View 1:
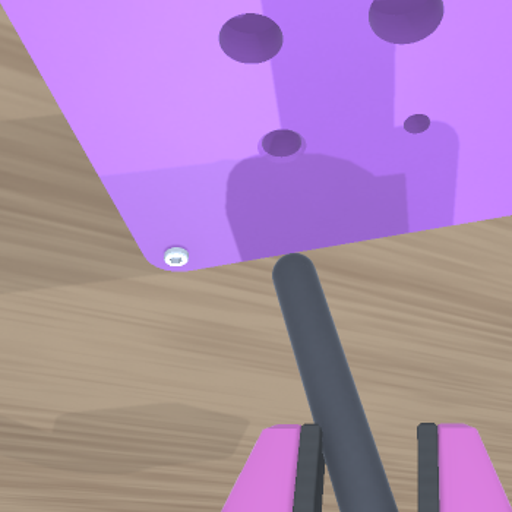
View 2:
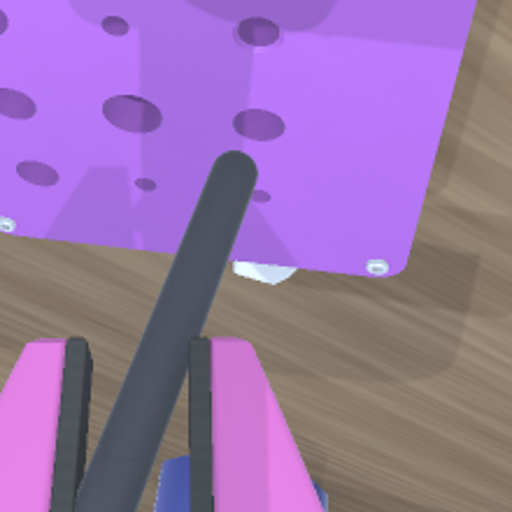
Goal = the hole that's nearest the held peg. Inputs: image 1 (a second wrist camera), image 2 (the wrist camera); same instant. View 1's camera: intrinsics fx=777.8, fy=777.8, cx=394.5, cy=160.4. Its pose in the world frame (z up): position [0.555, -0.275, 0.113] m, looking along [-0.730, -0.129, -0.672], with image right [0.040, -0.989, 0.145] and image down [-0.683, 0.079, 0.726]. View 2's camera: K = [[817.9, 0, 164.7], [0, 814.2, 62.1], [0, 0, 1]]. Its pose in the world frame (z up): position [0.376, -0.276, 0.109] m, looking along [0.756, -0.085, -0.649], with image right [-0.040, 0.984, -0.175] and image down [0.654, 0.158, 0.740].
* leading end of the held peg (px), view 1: [289, 258]
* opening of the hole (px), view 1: [282, 146]
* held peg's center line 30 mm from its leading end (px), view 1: [351, 456]
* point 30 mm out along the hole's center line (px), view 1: [292, 306]
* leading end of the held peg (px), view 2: [241, 155]
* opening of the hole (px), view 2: [258, 35]
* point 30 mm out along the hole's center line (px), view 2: [233, 207]
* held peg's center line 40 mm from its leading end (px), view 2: [122, 461]
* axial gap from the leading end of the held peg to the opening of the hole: 22 mm
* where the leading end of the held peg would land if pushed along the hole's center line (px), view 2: [258, 35]
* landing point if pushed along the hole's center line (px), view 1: [281, 146]
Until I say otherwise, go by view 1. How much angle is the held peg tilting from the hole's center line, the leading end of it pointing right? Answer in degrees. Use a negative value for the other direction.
-11
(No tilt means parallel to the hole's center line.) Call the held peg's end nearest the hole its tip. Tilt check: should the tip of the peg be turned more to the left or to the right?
right
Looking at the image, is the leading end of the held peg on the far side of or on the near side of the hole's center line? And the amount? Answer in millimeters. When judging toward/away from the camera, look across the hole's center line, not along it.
0 mm
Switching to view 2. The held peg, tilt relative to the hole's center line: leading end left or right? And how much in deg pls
right, 11°
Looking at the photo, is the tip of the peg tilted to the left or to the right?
To the right.
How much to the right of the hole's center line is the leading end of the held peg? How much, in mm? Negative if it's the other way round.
0
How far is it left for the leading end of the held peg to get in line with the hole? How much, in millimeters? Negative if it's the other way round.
0
